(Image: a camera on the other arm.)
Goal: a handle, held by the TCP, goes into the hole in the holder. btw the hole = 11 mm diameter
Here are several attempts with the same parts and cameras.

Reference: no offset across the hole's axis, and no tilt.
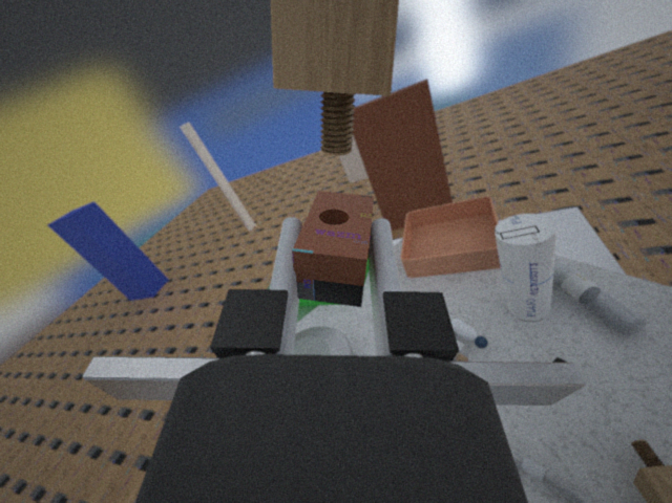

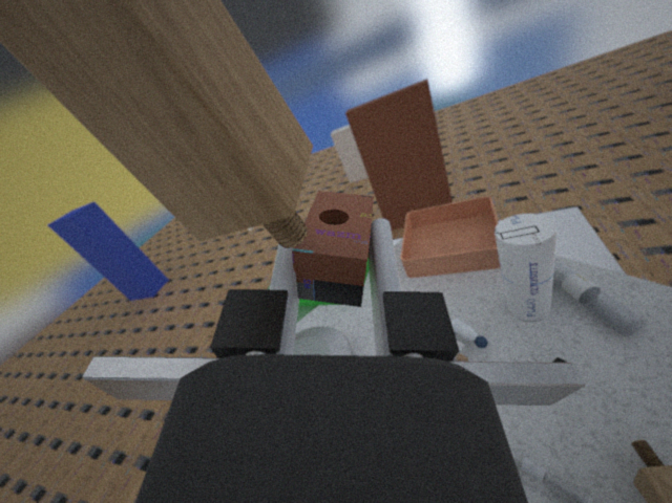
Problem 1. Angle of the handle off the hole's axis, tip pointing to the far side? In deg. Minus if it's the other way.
+8.9
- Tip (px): (293, 236)
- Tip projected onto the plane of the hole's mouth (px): (294, 247)

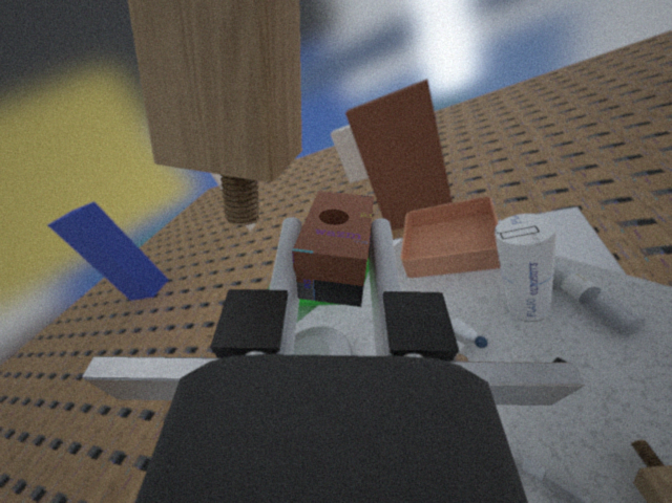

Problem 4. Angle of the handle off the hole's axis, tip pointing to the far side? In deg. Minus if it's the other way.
-3.2
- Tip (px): (242, 218)
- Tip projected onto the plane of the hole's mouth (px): (247, 242)

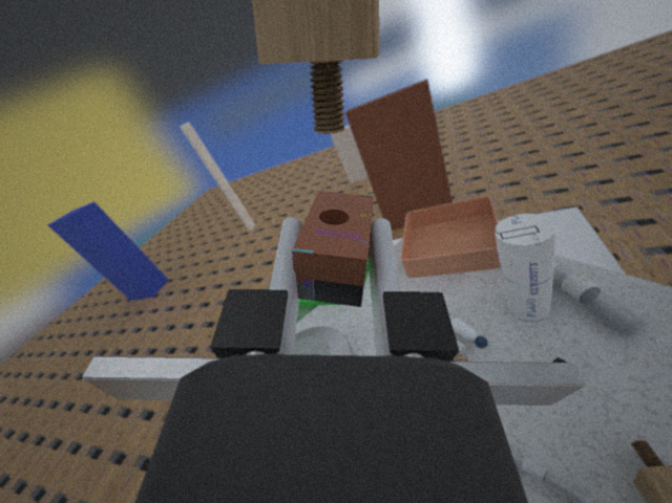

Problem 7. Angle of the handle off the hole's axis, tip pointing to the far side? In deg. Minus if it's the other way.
-2.9
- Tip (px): (329, 130)
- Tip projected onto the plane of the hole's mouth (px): (328, 212)

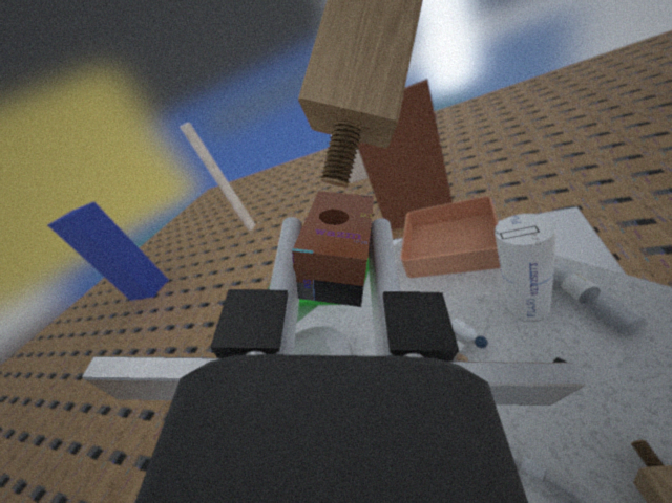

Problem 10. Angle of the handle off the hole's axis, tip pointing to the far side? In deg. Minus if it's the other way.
-32.0
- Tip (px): (334, 183)
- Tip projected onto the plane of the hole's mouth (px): (333, 220)
